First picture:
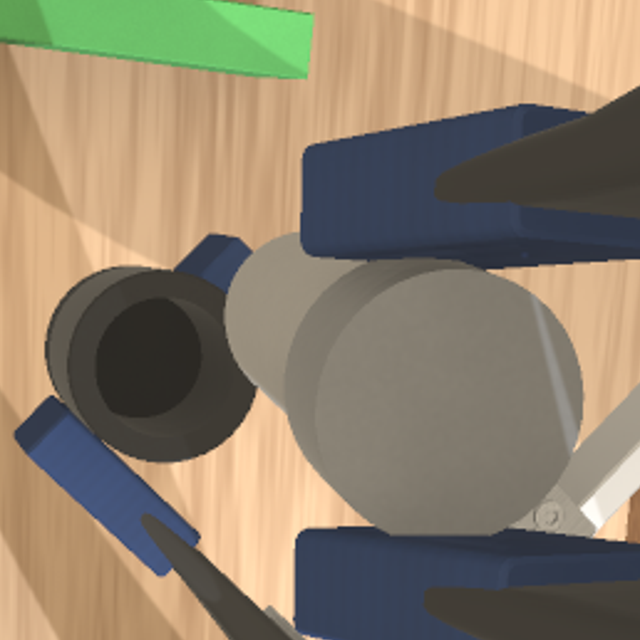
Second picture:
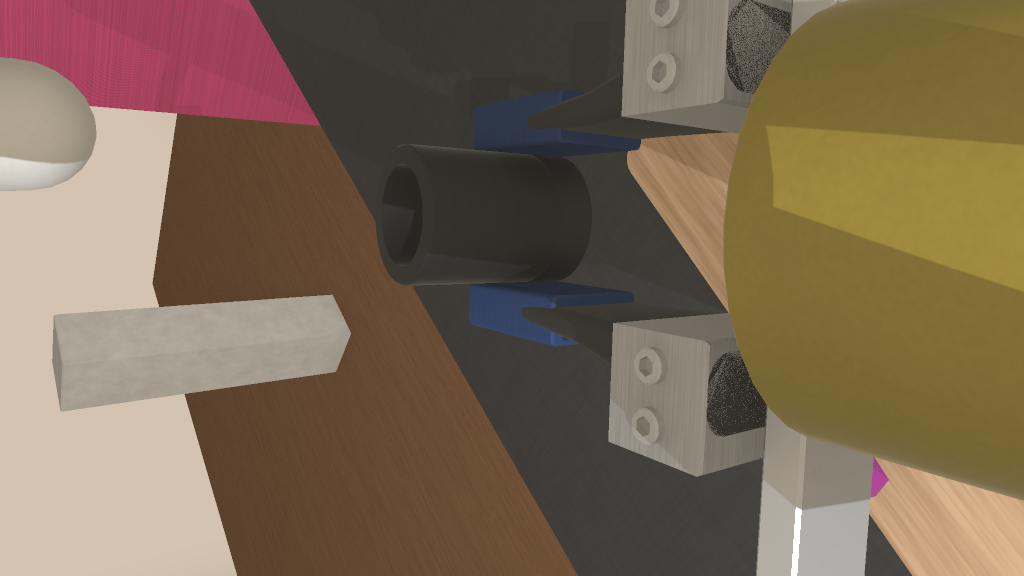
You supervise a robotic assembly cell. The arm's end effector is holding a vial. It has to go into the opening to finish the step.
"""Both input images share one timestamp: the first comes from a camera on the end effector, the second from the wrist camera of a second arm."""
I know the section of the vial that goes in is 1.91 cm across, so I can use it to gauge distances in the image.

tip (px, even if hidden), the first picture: (294, 307)
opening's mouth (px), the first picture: (165, 367)
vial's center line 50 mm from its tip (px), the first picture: (413, 384)
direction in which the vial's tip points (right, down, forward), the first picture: [-0.27, -0.29, 0.92]
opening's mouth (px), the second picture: (400, 215)
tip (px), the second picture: (94, 126)
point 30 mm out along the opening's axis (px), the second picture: (237, 210)
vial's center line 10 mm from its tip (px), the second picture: (16, 125)
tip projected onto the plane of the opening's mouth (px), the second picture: (396, 151)
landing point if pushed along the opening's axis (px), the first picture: (214, 292)
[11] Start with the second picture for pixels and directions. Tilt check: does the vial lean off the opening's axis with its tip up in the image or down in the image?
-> up
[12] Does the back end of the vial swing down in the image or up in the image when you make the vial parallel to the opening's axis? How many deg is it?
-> up, 4°
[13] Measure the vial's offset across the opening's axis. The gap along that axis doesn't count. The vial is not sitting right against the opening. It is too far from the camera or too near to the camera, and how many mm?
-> Too far from the camera, by 3.0 mm.
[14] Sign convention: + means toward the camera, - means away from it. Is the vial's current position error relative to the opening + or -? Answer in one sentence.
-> The error is -.
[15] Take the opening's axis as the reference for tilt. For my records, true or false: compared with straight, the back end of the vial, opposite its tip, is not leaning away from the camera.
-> True
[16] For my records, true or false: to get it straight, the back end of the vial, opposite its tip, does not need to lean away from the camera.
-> False
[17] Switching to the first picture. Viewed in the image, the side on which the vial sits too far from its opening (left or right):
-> Right
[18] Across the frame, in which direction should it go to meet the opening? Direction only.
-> left
